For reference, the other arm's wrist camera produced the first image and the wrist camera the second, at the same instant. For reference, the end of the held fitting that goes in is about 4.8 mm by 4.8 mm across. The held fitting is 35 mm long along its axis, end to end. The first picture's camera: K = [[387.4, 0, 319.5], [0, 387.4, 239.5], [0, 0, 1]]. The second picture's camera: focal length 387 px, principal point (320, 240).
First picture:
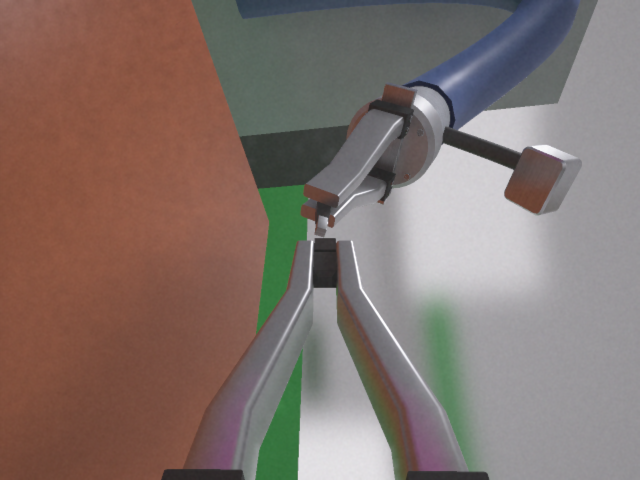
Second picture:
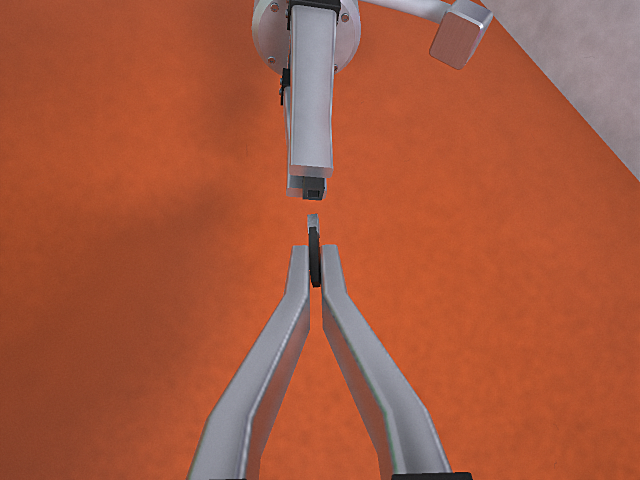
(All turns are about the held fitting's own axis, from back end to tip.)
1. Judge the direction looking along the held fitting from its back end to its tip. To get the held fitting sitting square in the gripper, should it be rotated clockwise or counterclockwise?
clockwise
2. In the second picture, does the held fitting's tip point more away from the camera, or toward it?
away
